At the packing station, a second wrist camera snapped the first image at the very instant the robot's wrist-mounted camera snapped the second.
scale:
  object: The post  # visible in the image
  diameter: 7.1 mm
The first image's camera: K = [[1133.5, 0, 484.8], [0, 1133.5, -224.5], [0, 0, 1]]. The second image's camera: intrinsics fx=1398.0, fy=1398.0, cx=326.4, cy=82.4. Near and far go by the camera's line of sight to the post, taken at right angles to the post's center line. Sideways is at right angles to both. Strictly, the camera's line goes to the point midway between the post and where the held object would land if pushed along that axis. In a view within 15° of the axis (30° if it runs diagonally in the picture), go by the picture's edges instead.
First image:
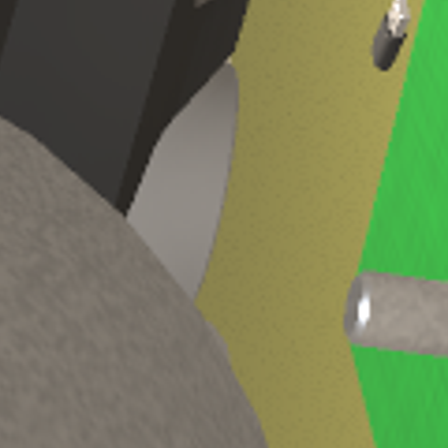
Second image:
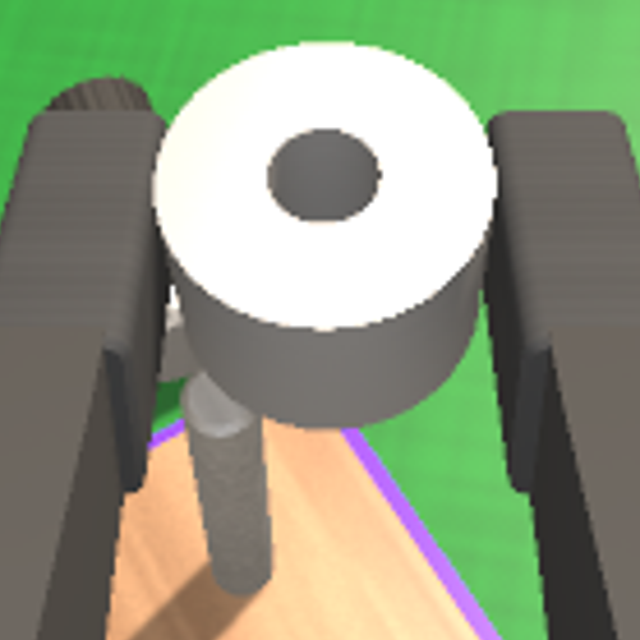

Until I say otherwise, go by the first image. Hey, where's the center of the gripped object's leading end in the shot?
(207, 185)

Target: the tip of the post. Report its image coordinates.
(352, 305)

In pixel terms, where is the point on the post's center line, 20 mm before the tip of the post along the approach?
(156, 278)

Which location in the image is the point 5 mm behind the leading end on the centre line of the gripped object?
(155, 179)

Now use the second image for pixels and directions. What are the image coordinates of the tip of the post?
(220, 395)

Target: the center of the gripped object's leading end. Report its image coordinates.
(329, 290)

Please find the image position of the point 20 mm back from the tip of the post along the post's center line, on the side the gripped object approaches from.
(204, 277)

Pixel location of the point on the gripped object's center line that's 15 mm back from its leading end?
(324, 185)

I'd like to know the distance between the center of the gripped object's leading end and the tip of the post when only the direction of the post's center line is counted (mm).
17.7 mm

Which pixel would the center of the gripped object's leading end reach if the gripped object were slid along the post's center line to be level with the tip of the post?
(329, 393)

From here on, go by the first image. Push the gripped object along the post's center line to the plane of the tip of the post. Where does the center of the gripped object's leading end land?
(378, 214)

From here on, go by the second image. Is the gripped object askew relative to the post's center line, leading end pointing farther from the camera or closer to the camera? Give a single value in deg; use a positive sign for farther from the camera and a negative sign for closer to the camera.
+1
